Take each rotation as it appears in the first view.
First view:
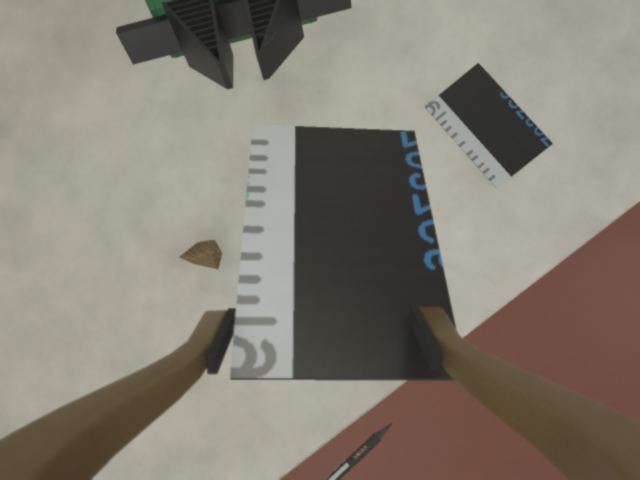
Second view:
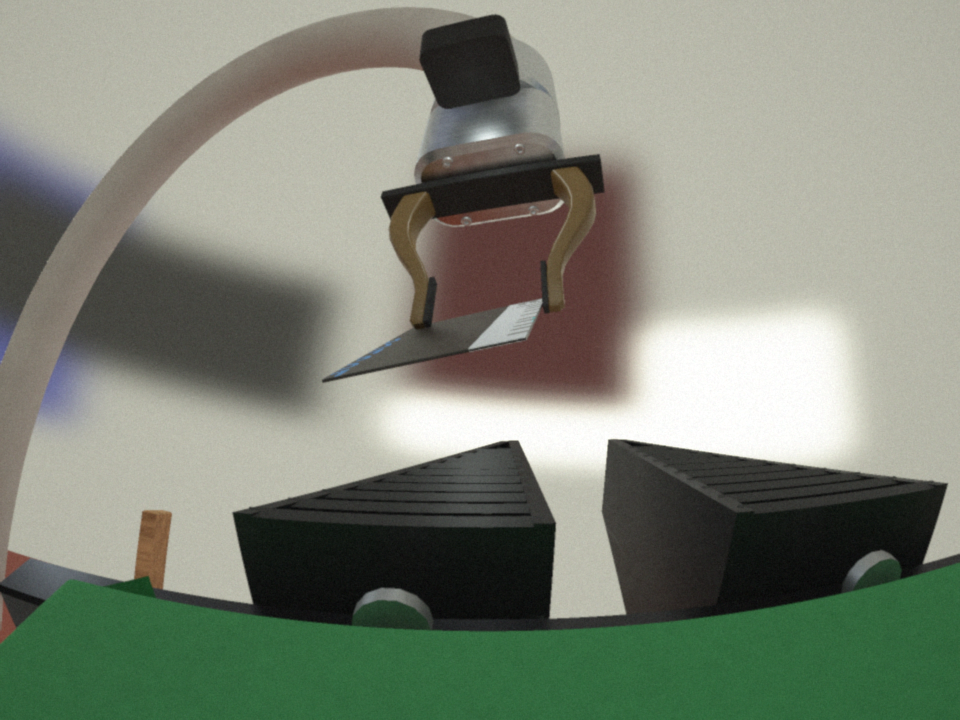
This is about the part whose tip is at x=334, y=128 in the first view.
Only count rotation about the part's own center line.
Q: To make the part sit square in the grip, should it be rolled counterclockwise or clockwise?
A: Counterclockwise
